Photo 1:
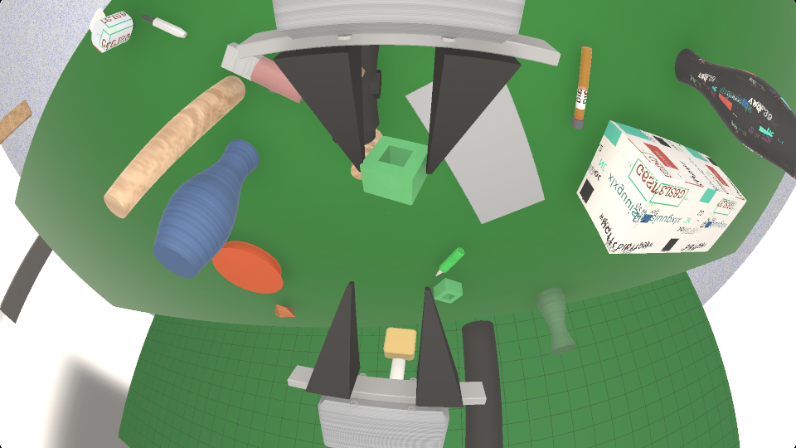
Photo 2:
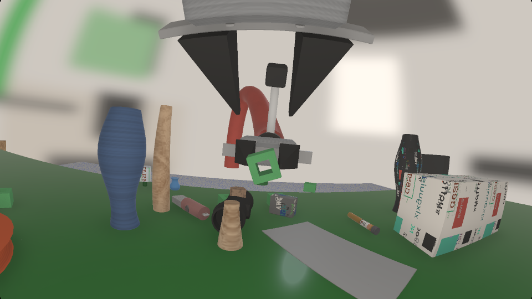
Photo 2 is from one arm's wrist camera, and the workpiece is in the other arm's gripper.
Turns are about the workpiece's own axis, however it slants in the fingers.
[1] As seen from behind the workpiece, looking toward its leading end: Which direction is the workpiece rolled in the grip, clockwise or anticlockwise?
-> clockwise
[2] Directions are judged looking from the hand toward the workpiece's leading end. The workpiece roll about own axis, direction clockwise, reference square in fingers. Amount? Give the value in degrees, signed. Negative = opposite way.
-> +21
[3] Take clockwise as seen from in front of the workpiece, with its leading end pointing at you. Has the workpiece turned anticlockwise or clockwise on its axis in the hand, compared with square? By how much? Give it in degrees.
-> anticlockwise, 21°
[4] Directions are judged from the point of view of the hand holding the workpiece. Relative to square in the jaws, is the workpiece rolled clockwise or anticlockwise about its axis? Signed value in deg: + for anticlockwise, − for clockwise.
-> -21
